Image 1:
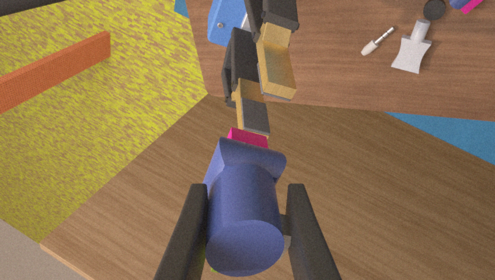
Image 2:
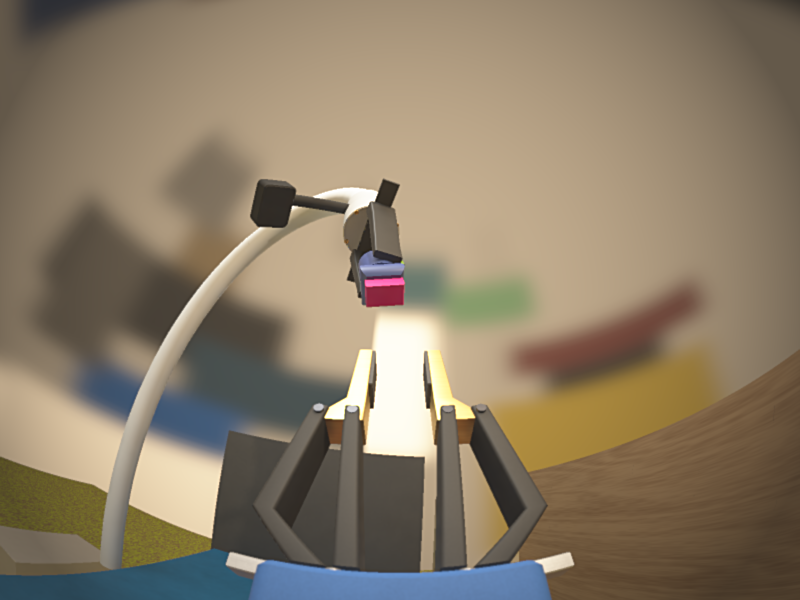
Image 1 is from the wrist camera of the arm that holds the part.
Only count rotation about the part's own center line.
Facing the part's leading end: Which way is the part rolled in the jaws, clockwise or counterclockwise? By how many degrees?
Counterclockwise, 20.0 degrees
